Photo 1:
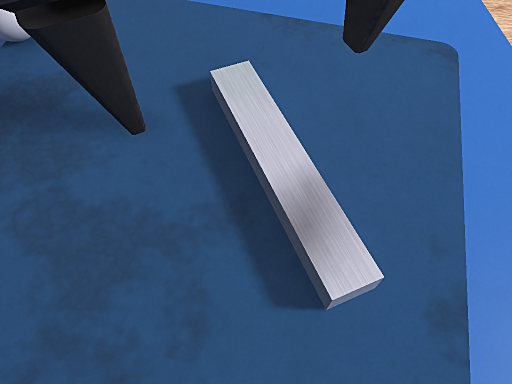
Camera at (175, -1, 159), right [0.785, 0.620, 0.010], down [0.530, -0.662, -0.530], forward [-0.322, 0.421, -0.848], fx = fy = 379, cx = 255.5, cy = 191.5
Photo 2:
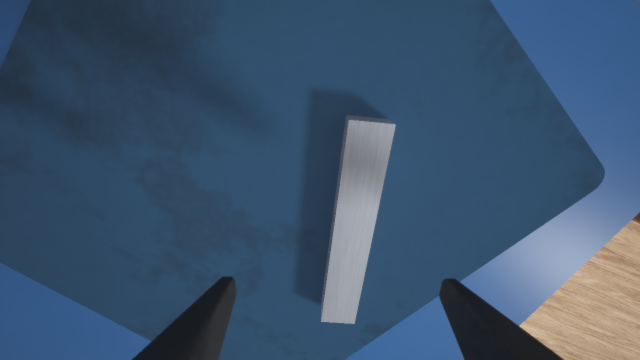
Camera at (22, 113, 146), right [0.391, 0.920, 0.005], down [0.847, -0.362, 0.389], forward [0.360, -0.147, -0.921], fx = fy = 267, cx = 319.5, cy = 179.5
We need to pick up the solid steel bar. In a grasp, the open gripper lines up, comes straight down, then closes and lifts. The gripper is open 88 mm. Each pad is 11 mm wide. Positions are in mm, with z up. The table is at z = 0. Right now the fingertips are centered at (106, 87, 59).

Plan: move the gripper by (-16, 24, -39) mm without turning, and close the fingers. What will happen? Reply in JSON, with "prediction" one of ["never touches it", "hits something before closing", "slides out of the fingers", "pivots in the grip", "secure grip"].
{"prediction": "never touches it"}
